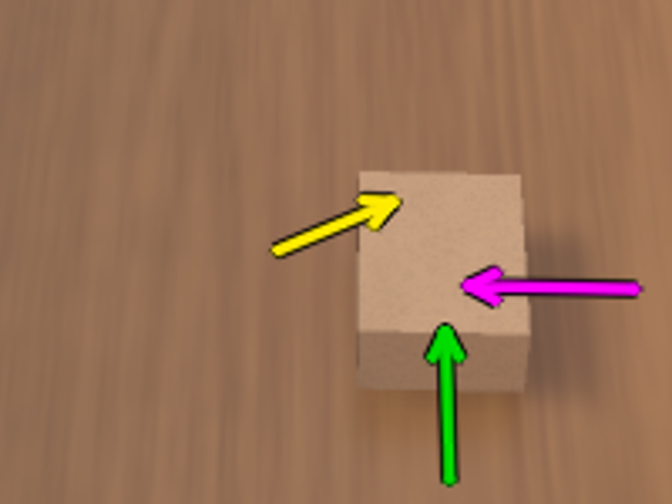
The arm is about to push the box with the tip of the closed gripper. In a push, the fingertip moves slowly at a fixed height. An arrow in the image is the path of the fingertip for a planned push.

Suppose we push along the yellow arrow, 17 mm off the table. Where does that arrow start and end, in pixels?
From (277, 250) to (392, 202)

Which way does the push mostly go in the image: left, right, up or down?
right

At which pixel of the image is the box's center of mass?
(439, 279)

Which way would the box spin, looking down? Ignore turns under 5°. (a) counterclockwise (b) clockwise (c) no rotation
b
